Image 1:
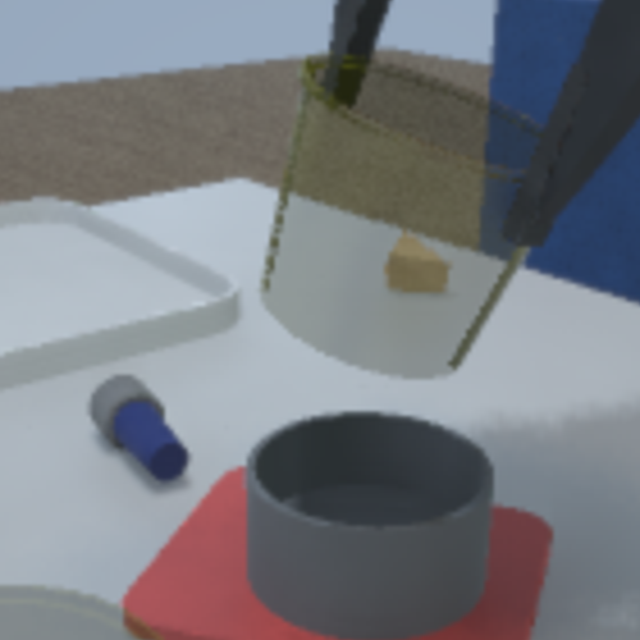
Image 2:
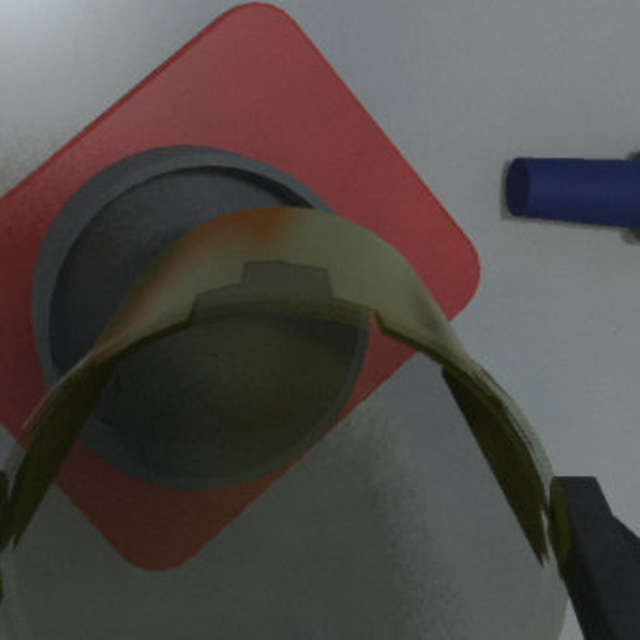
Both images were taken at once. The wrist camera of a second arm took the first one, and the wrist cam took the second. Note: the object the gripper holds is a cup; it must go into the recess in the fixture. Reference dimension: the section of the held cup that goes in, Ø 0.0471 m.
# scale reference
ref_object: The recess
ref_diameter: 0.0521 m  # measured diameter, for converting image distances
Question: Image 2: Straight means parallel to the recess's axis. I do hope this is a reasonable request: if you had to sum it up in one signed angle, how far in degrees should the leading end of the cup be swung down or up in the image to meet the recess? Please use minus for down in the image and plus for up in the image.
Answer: -12°
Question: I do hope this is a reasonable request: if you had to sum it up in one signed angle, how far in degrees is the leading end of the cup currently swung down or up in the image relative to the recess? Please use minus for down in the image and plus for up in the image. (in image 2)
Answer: +12°
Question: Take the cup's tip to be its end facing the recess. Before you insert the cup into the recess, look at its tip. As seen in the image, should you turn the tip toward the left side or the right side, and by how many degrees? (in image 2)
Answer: The left side, 13 degrees
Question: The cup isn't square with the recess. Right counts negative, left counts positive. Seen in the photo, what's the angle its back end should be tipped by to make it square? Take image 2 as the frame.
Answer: -13°
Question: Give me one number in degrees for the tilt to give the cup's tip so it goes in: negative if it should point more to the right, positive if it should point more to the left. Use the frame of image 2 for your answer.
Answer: +13°
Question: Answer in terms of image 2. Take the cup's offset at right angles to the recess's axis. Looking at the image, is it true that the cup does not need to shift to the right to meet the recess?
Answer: Yes
